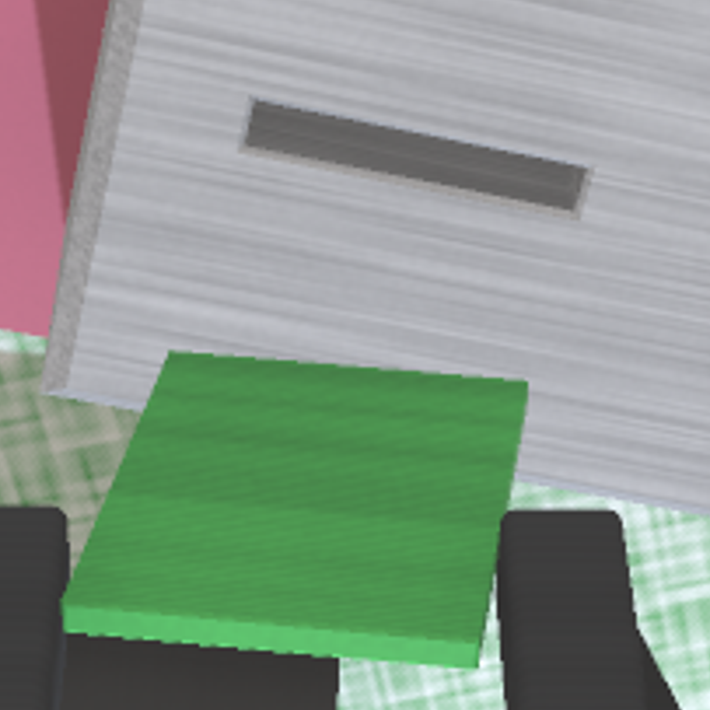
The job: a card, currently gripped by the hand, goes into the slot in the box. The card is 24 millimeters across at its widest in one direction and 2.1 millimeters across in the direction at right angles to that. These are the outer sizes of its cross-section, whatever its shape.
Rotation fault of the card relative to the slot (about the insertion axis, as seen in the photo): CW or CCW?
CCW
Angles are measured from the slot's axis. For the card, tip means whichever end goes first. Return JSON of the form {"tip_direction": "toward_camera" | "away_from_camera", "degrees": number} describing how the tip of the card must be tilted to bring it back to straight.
{"tip_direction": "toward_camera", "degrees": 2}
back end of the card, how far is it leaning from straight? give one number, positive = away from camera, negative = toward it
-2°
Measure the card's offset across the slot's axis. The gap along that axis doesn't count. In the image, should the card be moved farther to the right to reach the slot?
Yes
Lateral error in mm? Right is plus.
-5.7 mm
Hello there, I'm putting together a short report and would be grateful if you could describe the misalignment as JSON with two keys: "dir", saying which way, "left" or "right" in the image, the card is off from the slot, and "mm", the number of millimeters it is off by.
{"dir": "left", "mm": 5.7}
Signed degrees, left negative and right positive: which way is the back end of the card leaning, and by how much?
-9°
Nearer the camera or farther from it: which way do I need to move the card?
Nearer the camera.
